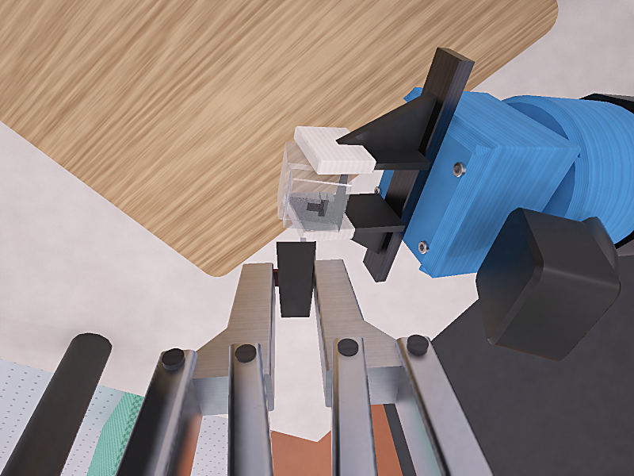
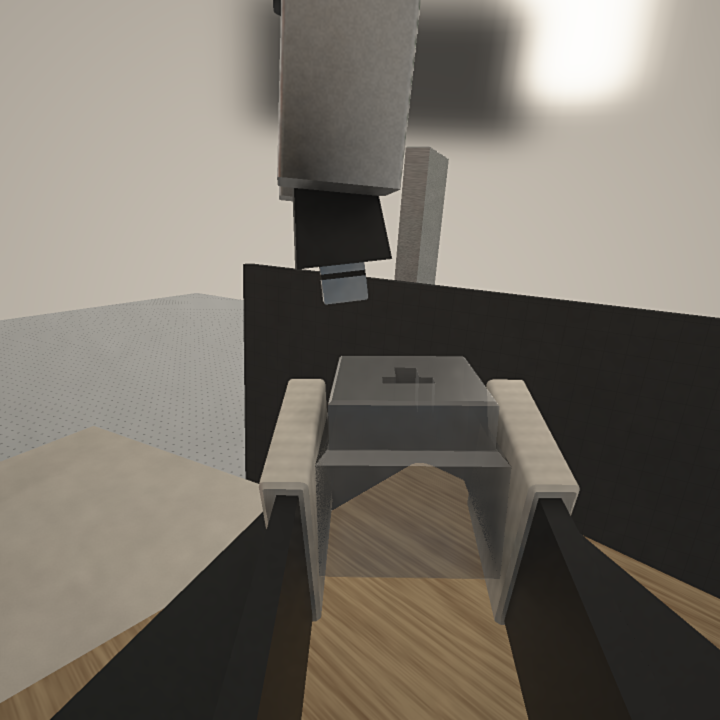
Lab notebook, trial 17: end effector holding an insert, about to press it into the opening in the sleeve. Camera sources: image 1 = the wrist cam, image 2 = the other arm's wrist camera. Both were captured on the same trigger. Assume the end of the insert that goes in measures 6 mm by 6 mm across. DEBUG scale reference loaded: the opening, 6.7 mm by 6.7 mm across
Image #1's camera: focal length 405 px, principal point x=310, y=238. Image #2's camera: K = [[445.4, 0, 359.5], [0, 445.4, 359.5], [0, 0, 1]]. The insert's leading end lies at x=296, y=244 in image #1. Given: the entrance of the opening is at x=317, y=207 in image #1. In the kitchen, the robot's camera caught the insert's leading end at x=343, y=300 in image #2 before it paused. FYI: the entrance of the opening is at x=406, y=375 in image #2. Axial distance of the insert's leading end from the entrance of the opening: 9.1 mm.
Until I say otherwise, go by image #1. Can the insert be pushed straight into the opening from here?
Not yet. Swing the insert's back end 5 deg right and 5 deg closer to the camera, pivoting on its tip. Roll it 11 deg clockwise, as seen from its back end. Move the insert 8.0 mm right and 6.7 mm closer to the camera. Then slide it straight in.
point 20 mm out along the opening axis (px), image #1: x=323, y=246
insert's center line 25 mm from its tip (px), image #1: x=294, y=307
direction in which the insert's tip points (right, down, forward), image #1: [0.00, -0.69, 0.72]
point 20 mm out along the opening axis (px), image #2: x=411, y=218
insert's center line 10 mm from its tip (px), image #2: x=335, y=227
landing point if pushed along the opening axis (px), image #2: x=344, y=362
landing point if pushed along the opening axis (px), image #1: x=295, y=227
